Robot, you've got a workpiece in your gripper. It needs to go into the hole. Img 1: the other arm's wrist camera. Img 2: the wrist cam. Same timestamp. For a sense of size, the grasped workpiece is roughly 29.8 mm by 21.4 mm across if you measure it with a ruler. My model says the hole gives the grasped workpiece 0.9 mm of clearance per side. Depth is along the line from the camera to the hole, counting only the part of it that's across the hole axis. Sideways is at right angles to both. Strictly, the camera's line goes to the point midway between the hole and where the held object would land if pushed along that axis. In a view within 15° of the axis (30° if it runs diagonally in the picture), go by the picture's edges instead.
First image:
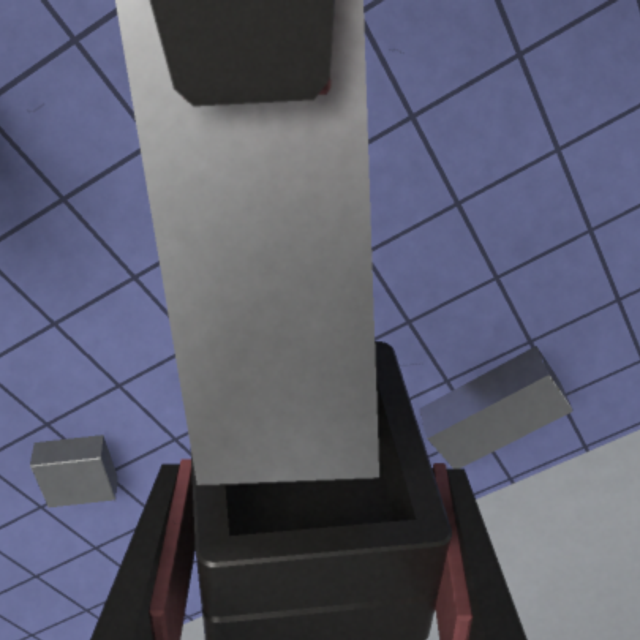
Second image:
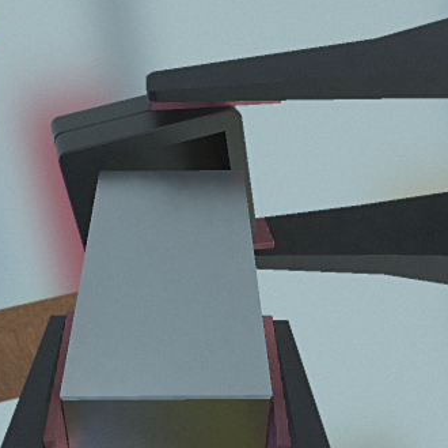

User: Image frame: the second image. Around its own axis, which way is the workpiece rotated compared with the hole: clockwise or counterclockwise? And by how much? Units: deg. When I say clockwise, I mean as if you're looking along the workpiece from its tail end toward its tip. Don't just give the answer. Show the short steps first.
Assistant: Across its tip, its midline runs from (103, 214) to (240, 213)
Matched to the hole, that would run from (105, 223) to (240, 204)
So it's rolled about 9° clockwise
=> 9° clockwise
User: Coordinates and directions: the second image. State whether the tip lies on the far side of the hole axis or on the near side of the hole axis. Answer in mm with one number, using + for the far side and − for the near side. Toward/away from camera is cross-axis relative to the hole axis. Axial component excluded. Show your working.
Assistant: The second image: tip at (172, 214), hole at (163, 198)
The first image: tip at (293, 418), hole at (307, 437)
Let g be the gap along the axis, d the offset away from the second image's camera, and s the offset to the right in the second image
s ≈ 0.2 mm
In the second image it looks 3.8 mm out along the axis: 0.45 g + 0.89 d = 3.8
In the first image it looks 2.5 mm out along the axis: 0.71 g - 0.26 d - 0.66 s = 2.5
Solving: g = 4.4 mm, d = 2.0 mm
=> 2.0
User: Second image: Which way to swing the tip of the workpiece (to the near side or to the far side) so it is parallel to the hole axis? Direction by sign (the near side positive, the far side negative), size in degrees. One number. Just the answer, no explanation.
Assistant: -1
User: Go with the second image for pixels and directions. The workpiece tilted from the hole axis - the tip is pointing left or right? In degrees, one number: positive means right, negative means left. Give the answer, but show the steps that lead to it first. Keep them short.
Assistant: Tip at (172, 214)
50 mm back along its center line: (169, 375)
If it were straight, that would be at (235, 345)
The difference has a component of 73.5 px left
At about 6.11 px/mm, that's 73.5 / 6.11 = 12.0 mm
Its tail end leans asin(12.0 / 50) = 14° that way, so its tip points right
=> 14
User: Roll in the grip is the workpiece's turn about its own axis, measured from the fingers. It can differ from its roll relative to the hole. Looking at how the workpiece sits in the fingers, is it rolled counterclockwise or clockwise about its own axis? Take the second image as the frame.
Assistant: Counterclockwise
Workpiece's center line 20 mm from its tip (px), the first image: (280, 275)
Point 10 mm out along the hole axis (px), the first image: (309, 381)
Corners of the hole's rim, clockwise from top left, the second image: (80, 167), (225, 130), (239, 225), (106, 261)
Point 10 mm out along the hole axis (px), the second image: (173, 217)
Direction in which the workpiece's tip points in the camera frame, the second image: [0.00, -0.63, 0.77]
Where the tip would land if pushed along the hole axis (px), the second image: (168, 205)
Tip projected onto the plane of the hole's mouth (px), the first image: (293, 441)
